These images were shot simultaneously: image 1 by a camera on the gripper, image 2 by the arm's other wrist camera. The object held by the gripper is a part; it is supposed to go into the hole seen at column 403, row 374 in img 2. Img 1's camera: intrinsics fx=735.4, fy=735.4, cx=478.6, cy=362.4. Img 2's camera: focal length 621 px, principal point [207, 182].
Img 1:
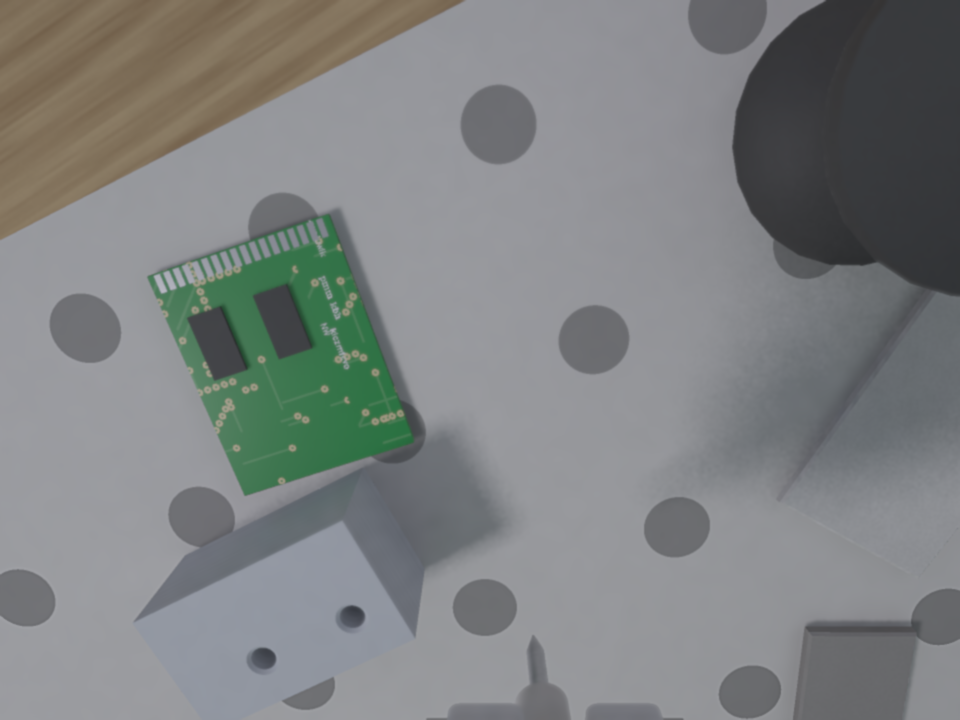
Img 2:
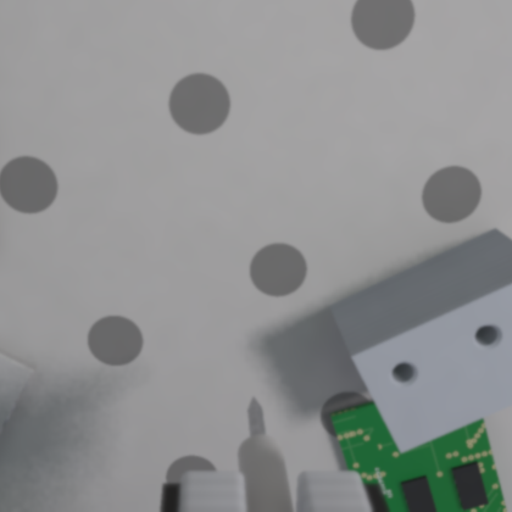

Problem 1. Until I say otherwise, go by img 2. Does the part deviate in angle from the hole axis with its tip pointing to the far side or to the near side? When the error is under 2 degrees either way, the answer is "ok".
ok
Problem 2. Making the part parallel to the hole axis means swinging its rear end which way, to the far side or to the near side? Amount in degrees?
0 degrees
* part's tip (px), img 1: [533, 636]
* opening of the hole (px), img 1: [352, 618]
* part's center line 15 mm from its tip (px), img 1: [540, 694]
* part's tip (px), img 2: [253, 397]
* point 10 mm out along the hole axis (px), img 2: [419, 401]
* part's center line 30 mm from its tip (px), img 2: [266, 506]
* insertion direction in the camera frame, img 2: [0.00, -0.25, 0.97]
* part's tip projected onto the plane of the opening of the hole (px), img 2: [251, 379]
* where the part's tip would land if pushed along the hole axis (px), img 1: [530, 613]
